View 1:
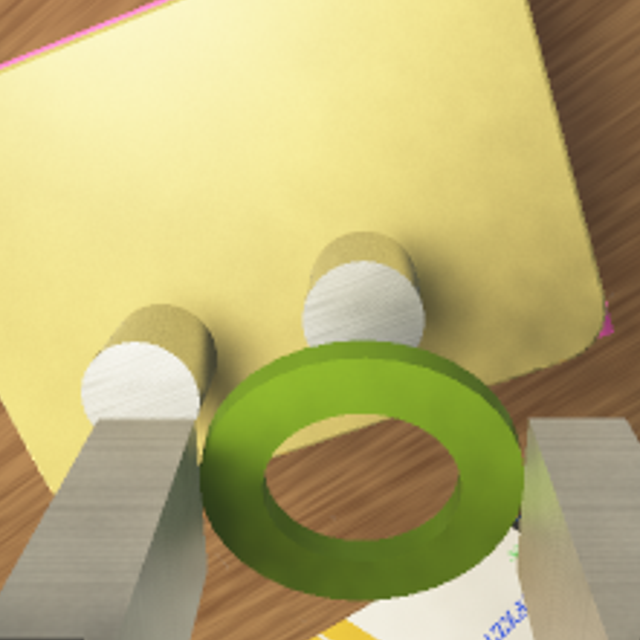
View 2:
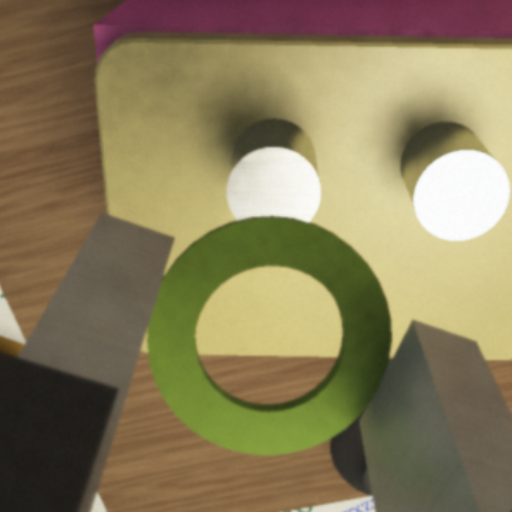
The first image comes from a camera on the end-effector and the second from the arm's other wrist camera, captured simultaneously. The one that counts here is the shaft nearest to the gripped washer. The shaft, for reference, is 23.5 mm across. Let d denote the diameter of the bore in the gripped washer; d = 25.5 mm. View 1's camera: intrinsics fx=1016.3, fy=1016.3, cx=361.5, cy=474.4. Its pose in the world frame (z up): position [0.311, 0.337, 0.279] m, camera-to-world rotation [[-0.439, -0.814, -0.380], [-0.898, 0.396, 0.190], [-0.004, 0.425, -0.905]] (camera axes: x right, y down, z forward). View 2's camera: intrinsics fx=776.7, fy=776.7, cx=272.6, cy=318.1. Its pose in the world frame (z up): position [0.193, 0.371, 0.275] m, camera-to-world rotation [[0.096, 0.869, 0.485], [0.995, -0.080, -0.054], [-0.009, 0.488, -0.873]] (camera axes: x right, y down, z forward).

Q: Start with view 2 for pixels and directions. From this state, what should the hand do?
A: Tilt the gripped washer's rear end 5° to the left and 15° further from the camera, pivoting on its leading end. Then push it straight on.
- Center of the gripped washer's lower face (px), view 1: [361, 471]
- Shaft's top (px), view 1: [363, 321]
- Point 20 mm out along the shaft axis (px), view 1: [363, 354]
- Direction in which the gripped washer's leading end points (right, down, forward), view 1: [0.00, -0.66, 0.75]
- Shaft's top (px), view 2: [273, 193]
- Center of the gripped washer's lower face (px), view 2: [269, 334]
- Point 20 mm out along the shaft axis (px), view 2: [272, 223]
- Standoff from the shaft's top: 69.4 mm
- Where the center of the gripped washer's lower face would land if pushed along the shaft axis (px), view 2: [272, 195]
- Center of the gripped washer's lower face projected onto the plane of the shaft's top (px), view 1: [363, 319]
